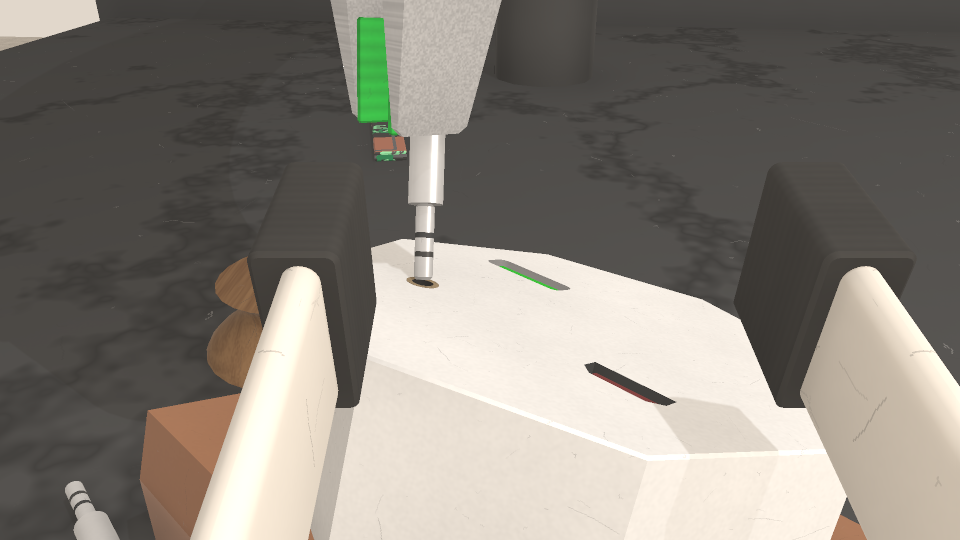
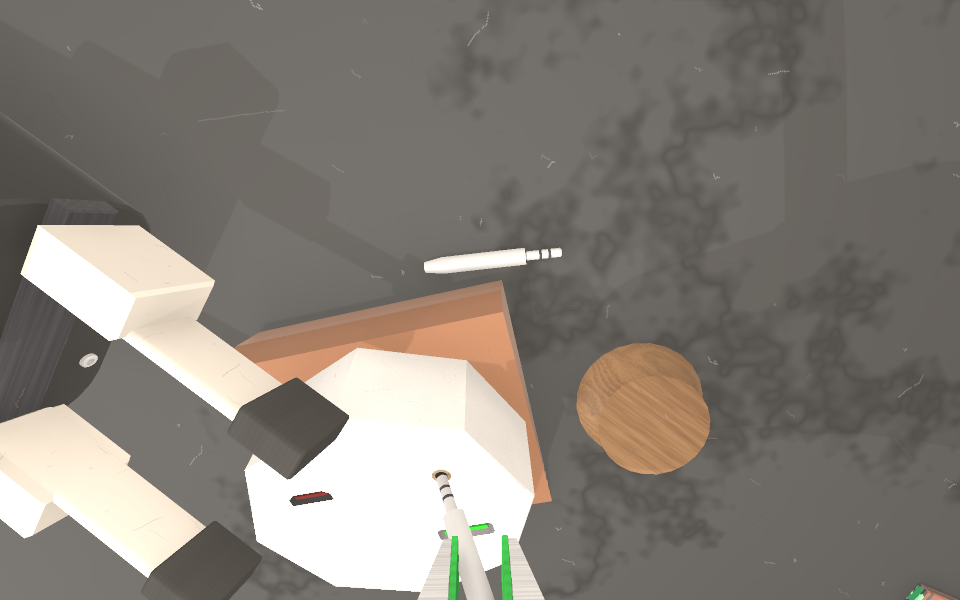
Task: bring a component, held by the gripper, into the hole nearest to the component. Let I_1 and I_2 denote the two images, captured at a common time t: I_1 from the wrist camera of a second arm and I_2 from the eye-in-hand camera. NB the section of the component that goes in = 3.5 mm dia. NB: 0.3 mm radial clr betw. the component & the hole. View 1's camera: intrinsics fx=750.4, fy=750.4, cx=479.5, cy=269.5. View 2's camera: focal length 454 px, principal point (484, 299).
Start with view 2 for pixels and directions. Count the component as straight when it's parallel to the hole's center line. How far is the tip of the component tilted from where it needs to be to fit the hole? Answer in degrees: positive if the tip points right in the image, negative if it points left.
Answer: -18.7°
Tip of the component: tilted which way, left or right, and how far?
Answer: 18.7° to the left
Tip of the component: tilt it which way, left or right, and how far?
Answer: 18.7° to the right
